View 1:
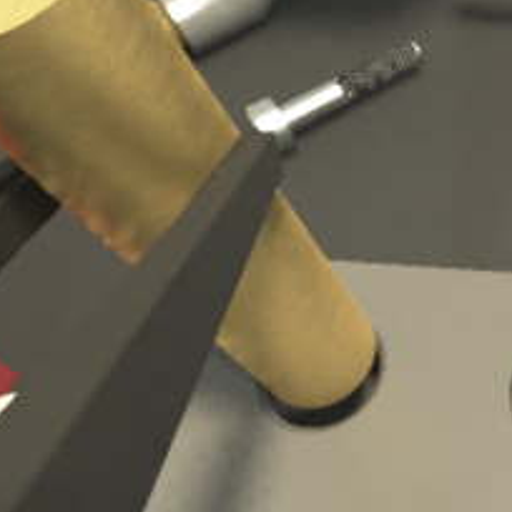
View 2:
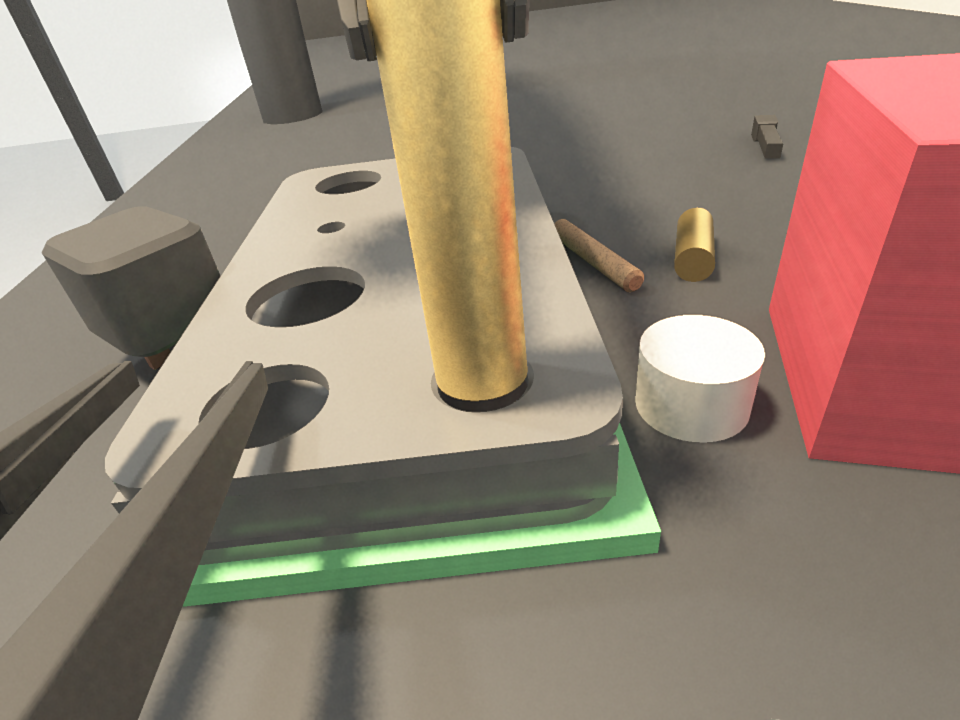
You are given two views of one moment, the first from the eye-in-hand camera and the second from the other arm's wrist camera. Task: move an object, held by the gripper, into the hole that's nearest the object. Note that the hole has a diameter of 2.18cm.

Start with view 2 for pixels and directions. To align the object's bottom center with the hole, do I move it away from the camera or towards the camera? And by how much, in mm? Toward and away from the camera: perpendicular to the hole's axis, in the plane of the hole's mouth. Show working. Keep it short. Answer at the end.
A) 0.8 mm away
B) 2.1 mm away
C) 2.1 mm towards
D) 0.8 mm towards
View 2: bottom at [481, 372], hole at [482, 377]
View 1: bottom at [319, 352], hole at [321, 370]
Let g be the gap along the axis, d the offset away from view 2's camera, and s the offset to the right in view 2
s ≈ 0.0 mm
In view 2 it looks 1.2 mm out along the axis: 0.79 g + 0.62 d = 1.2
In view 1 it looks 2.8 mm out along the axis: 0.48 g - 0.61 d + 0.63 s = 2.8
Solving: g = 3.2 mm, d = -2.1 mm
Answer: B
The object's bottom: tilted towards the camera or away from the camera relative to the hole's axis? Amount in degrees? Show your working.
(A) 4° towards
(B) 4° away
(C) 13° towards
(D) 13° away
If it were straight, the object would be seen about 52° from end-on
It's seen about 56° from end-on
Its tail end leans 56 - 52 = 4° away from the camera, so its bottom points towards the camera
Answer: A
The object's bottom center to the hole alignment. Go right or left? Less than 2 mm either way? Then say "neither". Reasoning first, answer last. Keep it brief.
Bottom at [481, 372], hole at [482, 377]
Gap along the axis ≈ 3.2 mm
Pushed straight in, it lands at [482, 383]
Its miss has a component of 0.1 px right
Scale that way ≈ 4.25 px/mm
Offset = 0.1 / 4.25 = 0.0 mm
Answer: neither
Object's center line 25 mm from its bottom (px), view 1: [275, 302]
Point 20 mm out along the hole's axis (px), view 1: [289, 325]
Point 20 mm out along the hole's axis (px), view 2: [472, 305]
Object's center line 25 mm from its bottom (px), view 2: [468, 272]
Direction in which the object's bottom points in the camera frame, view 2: [0.11, 0.83, 0.54]
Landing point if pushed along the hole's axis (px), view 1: [324, 359]
